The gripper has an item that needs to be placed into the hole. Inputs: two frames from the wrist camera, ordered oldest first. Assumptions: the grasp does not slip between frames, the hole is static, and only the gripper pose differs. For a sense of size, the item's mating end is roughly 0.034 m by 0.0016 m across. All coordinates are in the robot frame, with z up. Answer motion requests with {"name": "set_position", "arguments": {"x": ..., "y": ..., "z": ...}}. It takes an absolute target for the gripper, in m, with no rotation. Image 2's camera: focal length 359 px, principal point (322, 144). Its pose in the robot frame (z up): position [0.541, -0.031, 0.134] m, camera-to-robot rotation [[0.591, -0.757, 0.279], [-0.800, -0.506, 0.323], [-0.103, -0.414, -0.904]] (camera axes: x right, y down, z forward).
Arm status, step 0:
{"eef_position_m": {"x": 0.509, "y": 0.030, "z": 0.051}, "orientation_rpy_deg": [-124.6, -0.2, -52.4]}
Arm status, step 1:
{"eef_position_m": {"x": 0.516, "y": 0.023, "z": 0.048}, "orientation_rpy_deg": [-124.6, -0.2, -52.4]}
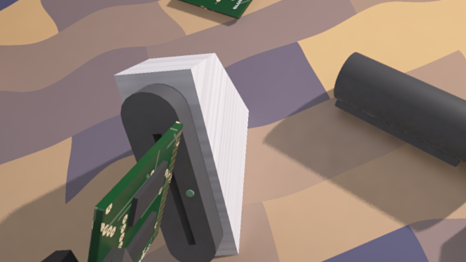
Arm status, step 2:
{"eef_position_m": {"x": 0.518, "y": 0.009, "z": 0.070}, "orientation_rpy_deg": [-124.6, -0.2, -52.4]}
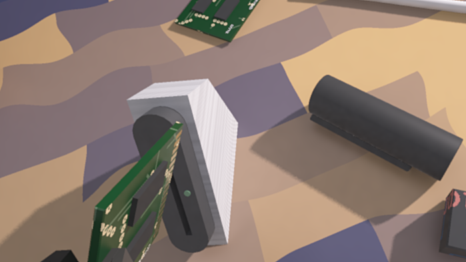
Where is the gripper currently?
{"x": 0.518, "y": 0.009, "z": 0.070}
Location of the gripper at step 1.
{"x": 0.516, "y": 0.023, "z": 0.048}
